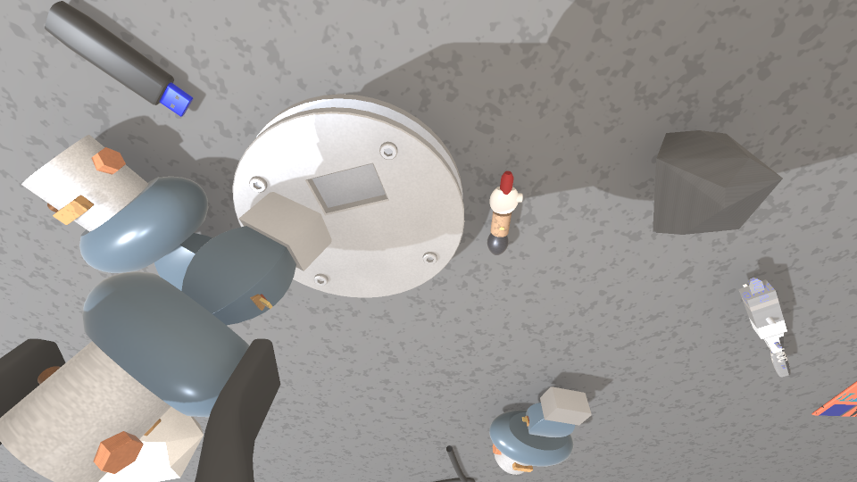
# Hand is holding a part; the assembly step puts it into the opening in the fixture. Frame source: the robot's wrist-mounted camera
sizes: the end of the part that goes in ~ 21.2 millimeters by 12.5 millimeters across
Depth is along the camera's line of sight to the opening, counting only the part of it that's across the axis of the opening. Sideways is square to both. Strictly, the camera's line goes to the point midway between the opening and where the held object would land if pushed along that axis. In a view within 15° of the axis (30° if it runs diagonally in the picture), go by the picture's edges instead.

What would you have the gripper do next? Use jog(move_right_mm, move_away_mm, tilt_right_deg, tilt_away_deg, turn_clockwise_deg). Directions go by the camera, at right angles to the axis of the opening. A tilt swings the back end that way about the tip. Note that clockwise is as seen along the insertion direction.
jog(10.3, -7.9, 23, -25, -14)
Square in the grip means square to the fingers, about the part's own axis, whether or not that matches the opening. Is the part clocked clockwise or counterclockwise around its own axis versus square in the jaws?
Counterclockwise
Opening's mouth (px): (347, 190)
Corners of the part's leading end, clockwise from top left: (273, 191), (320, 213), (331, 239), (287, 217)
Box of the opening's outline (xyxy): [307, 164, 387, 214]
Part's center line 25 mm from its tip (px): (241, 272)
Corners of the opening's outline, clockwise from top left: (307, 180), (372, 164), (387, 199), (325, 214)
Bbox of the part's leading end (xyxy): [273, 191, 331, 239]
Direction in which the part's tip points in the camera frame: [0.53, -0.68, 0.50]
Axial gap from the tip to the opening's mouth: 10.5 mm
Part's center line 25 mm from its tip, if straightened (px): (278, 272)
